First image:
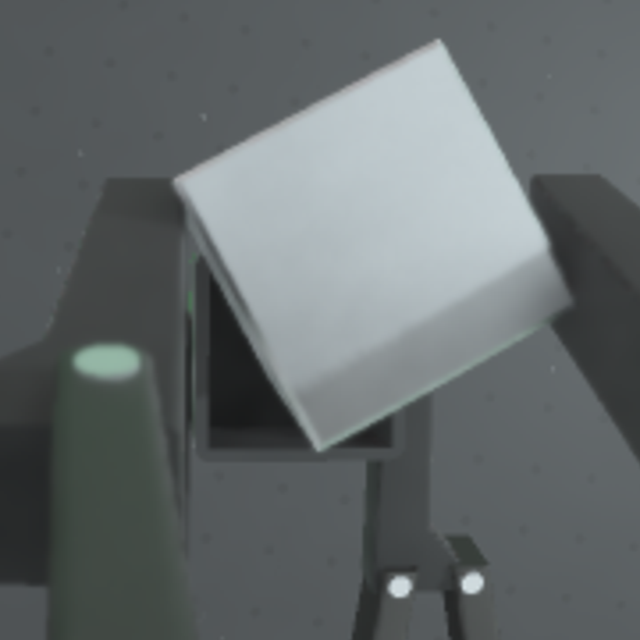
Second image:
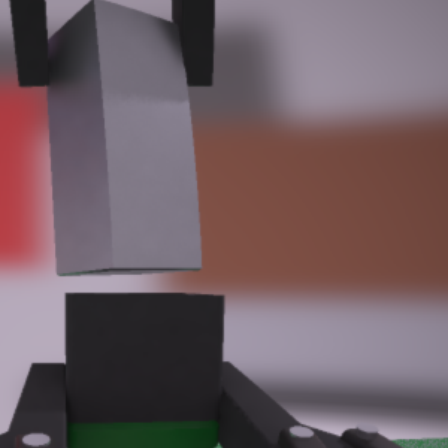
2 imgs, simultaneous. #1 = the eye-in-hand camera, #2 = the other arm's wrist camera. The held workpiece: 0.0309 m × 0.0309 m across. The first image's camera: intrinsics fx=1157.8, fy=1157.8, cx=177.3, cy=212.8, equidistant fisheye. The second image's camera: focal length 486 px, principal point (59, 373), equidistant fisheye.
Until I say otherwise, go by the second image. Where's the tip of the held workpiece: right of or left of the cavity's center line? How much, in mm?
2.4 mm left

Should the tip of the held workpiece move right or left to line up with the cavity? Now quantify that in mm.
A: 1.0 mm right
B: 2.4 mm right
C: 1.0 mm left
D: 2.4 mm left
B

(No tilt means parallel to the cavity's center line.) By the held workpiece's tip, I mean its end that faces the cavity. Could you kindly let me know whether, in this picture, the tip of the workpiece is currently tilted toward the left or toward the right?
The tip is tilted toward the right.

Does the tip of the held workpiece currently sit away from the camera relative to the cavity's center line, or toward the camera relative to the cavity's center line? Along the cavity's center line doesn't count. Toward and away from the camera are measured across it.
away

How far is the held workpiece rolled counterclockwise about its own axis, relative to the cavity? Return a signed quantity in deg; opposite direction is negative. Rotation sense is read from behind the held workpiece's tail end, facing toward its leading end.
+28

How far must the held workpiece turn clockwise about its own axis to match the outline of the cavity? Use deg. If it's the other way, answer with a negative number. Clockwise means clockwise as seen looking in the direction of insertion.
+28

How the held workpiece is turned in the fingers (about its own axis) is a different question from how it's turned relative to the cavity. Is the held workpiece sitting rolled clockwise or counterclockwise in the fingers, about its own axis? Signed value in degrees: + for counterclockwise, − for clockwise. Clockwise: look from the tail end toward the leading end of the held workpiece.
+28
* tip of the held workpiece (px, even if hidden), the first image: (307, 254)
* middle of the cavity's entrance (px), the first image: (302, 356)
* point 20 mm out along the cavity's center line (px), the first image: (318, 366)
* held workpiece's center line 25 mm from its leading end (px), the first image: (323, 252)
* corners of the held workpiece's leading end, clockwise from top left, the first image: (188, 218), (342, 136), (424, 289), (271, 373)
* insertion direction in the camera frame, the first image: [-0.02, 0.04, 1.00]
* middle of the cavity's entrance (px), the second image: (136, 293)
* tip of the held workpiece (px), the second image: (127, 273)
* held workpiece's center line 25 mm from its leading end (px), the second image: (122, 189)
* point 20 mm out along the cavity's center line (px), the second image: (135, 216)
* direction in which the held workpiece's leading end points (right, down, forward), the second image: [0.05, 0.98, 0.17]
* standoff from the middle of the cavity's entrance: 5.7 mm
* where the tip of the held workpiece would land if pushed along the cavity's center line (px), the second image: (127, 292)
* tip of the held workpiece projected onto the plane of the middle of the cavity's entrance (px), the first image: (303, 254)

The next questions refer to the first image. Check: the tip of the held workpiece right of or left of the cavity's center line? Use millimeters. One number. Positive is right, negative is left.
+0.1
